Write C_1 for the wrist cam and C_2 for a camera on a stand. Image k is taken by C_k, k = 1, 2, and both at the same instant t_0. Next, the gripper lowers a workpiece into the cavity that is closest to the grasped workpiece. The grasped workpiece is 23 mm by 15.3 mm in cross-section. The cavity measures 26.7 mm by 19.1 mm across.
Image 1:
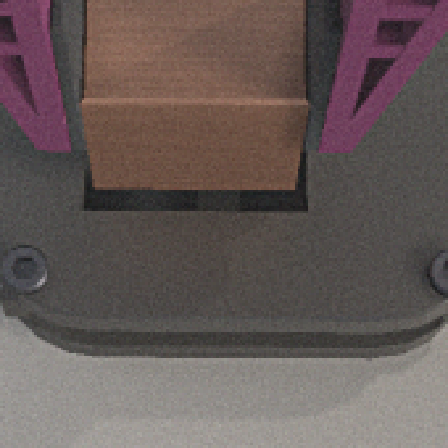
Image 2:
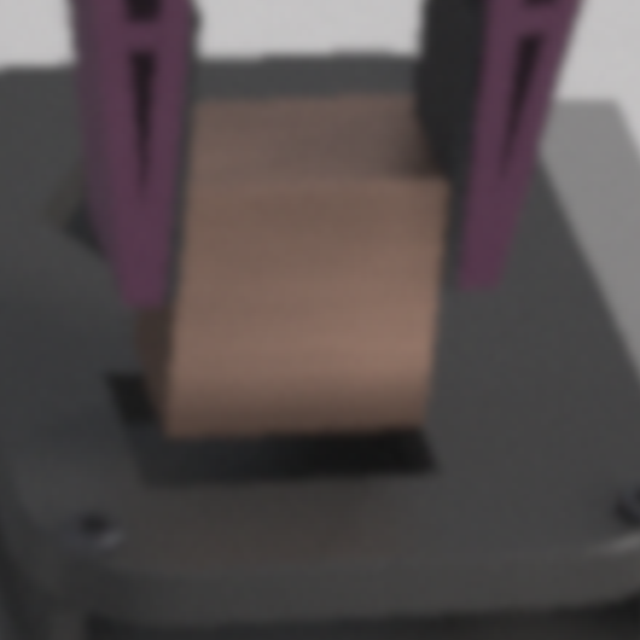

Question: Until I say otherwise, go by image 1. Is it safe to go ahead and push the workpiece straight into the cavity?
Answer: Yes. It's lined up and straight, so guide it straight in.
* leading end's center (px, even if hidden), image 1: (194, 129)
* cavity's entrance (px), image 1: (194, 135)
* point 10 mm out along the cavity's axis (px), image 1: (194, 102)
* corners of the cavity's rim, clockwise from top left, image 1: (84, 61), (305, 63), (307, 212), (80, 210)
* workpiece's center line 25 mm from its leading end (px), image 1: (195, 34)
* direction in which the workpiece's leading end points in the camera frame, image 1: [-0.01, 0.30, 0.95]
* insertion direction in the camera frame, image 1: [-0.01, 0.30, 0.95]
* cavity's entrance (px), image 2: (270, 423)
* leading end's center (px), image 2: (277, 388)
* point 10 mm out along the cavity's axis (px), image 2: (279, 328)
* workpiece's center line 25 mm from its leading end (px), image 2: (298, 145)
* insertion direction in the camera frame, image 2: [-0.03, 0.85, 0.53]
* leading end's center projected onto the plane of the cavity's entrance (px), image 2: (273, 429)
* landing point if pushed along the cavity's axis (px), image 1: (194, 143)
